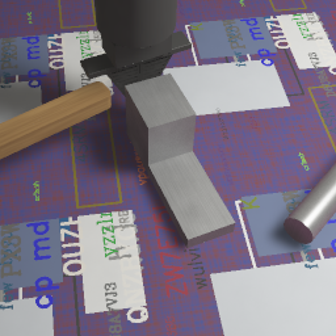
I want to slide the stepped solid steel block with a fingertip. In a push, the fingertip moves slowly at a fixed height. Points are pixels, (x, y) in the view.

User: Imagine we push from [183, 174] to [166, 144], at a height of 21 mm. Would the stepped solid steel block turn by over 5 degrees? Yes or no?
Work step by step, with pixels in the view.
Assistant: In the view, it goes mostly up.
The center of mass is at [166, 142].
The push's line passes through the center of mass.
Pushing up, through the center of mass, slides it with almost no turn.
Answer: No
